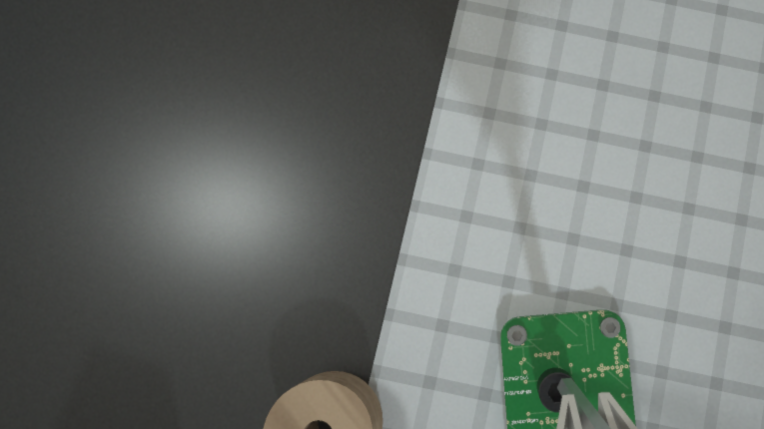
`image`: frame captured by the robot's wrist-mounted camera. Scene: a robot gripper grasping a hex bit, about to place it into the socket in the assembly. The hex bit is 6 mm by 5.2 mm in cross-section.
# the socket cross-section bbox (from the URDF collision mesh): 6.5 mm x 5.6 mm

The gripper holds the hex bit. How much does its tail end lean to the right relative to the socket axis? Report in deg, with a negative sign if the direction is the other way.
0
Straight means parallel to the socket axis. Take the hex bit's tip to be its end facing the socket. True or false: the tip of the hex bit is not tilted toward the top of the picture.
True
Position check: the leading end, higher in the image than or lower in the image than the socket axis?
higher
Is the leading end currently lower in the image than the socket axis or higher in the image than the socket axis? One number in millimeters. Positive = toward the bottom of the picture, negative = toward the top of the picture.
-2
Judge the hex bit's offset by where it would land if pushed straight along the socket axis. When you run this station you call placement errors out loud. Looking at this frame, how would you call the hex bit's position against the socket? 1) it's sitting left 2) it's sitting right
2
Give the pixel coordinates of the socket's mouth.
(558, 392)
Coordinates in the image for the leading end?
(566, 387)
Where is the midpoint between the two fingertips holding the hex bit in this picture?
(585, 406)
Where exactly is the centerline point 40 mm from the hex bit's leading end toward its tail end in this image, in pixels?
(589, 420)
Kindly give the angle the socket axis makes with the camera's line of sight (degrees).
15 degrees
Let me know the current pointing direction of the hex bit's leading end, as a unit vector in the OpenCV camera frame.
[-0.02, 0.16, 0.99]
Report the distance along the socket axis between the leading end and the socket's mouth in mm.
Hard to tell from nearly end-on: about 0 to 6 mm. A side view would help.
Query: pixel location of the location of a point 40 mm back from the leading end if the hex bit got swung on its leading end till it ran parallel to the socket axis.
(590, 427)
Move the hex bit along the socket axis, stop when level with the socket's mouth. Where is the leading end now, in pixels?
(565, 384)
